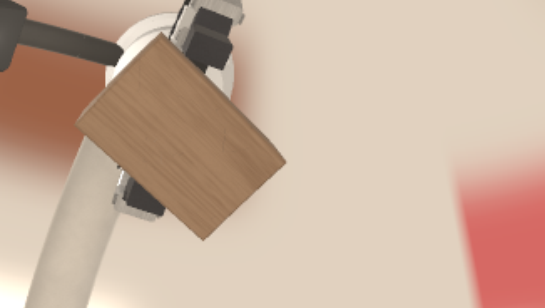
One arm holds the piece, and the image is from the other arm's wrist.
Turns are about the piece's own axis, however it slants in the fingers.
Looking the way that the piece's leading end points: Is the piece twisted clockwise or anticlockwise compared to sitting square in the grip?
anticlockwise

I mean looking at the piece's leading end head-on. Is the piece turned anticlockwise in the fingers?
no

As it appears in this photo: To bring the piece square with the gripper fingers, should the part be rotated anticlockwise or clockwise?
anticlockwise
